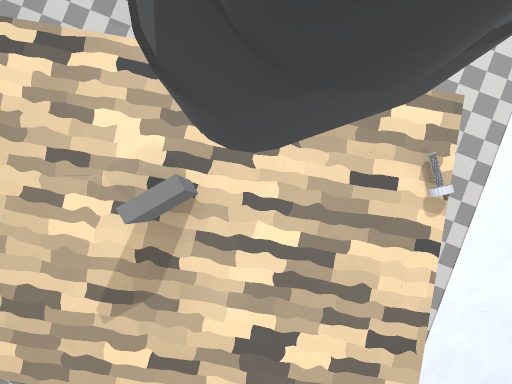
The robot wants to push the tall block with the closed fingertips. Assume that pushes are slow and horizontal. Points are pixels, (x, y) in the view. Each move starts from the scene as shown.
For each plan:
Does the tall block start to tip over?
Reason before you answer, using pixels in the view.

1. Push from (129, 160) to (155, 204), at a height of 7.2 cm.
Center of mass: (161, 200)
The push is 7.2 cm up, and the edge of the base is 0.7 cm past the center of mass.
Tipping takes table friction over about 0.1, and most tables have more.
Answer: Yes.

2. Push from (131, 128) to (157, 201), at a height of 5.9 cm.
Center of mass: (161, 200)
The push is 5.9 cm up, and the edge of the base is 0.7 cm past the center of mass.
Tipping takes table friction over about 0.1, and most tables have more.
Answer: Yes.
